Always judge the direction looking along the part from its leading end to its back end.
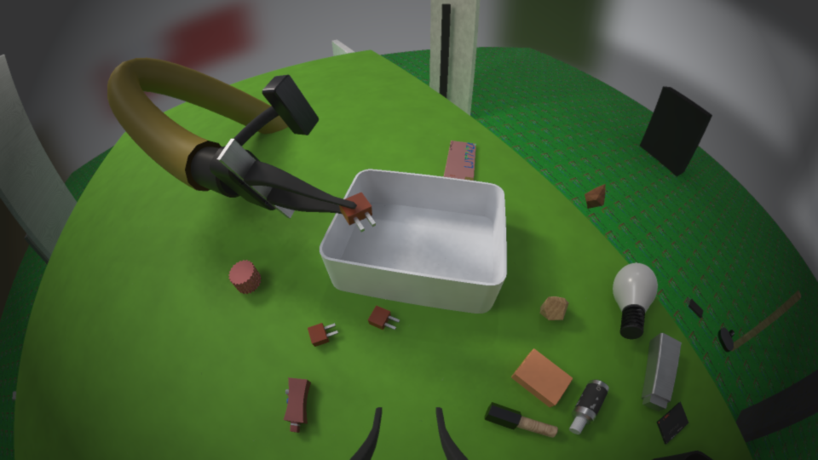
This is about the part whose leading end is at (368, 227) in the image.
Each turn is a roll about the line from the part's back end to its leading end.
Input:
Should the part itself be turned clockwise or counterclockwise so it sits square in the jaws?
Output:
counterclockwise
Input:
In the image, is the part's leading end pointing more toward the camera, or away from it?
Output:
toward
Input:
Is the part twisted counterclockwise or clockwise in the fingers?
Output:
clockwise
